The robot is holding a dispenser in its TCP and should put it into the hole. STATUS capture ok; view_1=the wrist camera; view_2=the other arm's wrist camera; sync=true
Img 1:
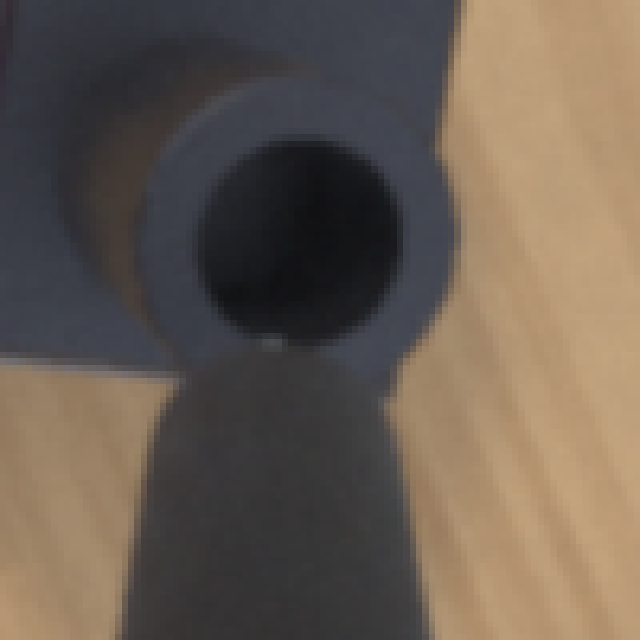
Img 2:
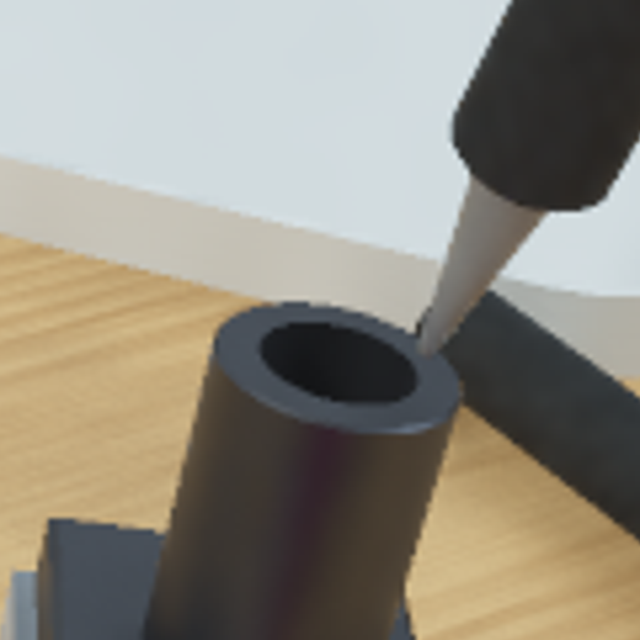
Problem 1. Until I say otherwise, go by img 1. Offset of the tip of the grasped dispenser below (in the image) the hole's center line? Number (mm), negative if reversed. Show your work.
Leading end at [272, 351], hole at [301, 243]
Gap along the axis ≈ 3.4 mm
Pushed straight in, it lands at [259, 340]
Its miss has a component of 95.1 px toward the bottom of the picture
Scale that way ≈ 14.81 px/mm
Offset = 95.1 / 14.81 = 6.4 mm
Answer: 6.4

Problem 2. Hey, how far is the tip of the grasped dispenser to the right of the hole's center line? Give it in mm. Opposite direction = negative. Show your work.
Leading end at [272, 351], hole at [301, 243]
Gap along the axis ≈ 3.4 mm
Pushed straight in, it lands at [259, 340]
Its miss has a component of 40.9 px to the left
Scale that way ≈ 14.6 px/mm
Offset = 40.9 / 14.6 = 2.8 mm
Answer: -2.8

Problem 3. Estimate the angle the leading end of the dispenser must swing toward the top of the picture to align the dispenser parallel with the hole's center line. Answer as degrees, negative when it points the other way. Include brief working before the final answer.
Leading end at [272, 351]
30 mm back along its center line: [273, 509]
If it were straight, that would be at [417, 471]
The difference has a component of 34.2 px toward the bottom of the picture
At about 18.44 px/mm, that's 34.2 / 18.44 = 1.9 mm
Its back end leans asin(1.9 / 30) = 4° that way, so its leading end points toward the top of the picture
Answer: -4

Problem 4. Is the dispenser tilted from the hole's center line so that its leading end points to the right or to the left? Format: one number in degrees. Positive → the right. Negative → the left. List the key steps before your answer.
Leading end at [272, 351]
30 mm back along its center line: [273, 509]
If it were straight, that would be at [417, 471]
The difference has a component of 137.8 px to the left
At about 18.36 px/mm, that's 137.8 / 18.36 = 7.5 mm
Its back end leans asin(7.5 / 30) = 14° that way, so its leading end points to the right
Answer: 14
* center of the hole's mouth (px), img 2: [338, 363]
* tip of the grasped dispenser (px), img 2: [425, 350]
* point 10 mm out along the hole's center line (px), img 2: [365, 264]
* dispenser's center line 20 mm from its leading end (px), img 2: [515, 182]
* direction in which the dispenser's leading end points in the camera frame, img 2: [-0.25, 0.67, 0.70]
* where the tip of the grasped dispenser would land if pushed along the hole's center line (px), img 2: [416, 383]

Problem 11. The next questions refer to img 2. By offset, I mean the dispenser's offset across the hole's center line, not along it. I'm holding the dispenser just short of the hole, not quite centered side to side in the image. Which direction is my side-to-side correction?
Leftward.

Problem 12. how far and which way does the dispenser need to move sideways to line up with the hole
7.0 mm left

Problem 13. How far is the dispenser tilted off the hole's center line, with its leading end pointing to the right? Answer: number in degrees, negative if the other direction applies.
-9
